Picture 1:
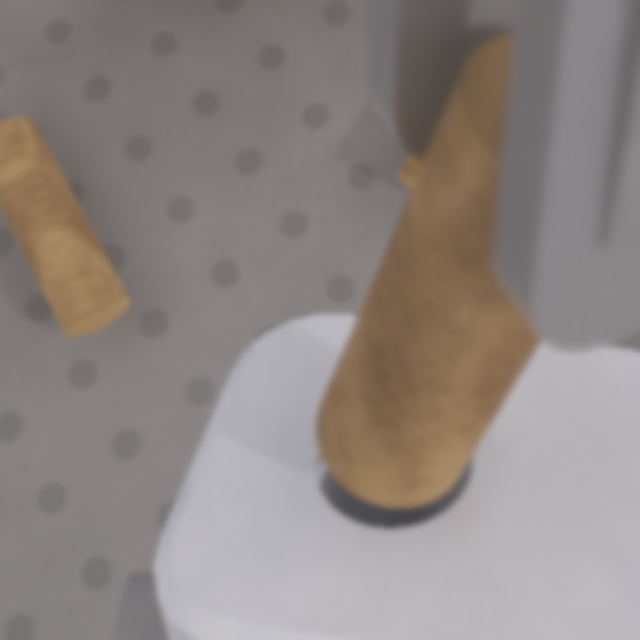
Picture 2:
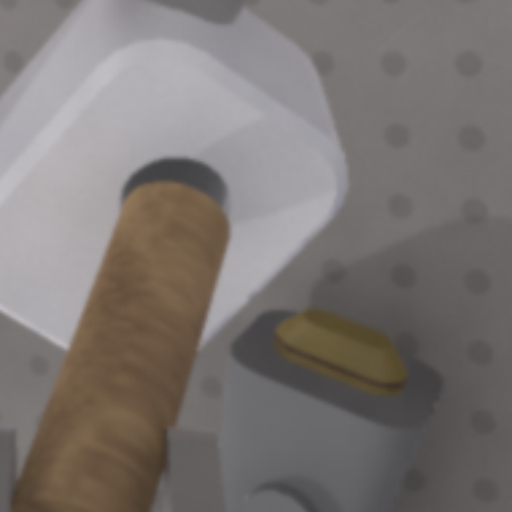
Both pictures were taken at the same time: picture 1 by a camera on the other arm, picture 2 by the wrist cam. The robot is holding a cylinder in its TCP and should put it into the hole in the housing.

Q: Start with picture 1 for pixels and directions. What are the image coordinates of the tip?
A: (392, 433)

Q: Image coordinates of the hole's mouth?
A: (394, 462)

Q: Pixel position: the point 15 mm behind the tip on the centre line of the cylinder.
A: (446, 328)

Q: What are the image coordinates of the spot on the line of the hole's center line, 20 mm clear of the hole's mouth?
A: (378, 277)

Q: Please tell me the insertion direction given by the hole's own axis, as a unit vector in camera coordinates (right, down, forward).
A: [0.02, 0.80, 0.60]

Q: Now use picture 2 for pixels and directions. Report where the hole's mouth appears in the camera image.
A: (174, 204)

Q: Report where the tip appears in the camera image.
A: (176, 222)

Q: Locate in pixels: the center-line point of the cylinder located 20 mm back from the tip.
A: (126, 369)

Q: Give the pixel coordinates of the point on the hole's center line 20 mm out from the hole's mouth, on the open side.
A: (186, 321)

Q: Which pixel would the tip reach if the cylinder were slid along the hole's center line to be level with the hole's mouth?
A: (174, 204)

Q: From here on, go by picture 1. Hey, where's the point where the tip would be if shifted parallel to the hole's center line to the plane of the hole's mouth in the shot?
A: (395, 462)

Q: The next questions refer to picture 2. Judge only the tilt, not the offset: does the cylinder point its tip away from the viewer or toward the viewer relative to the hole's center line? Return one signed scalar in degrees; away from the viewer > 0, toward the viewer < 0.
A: -10

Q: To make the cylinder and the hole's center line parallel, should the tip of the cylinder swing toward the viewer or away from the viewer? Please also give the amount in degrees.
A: 10° away

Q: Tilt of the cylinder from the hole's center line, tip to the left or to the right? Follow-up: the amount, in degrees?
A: 18° right

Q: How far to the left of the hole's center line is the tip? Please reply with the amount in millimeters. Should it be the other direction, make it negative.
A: 0.0

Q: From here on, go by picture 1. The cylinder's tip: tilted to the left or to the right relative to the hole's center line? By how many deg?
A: 17° left

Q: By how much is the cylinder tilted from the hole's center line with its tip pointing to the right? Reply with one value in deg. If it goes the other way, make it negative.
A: -17
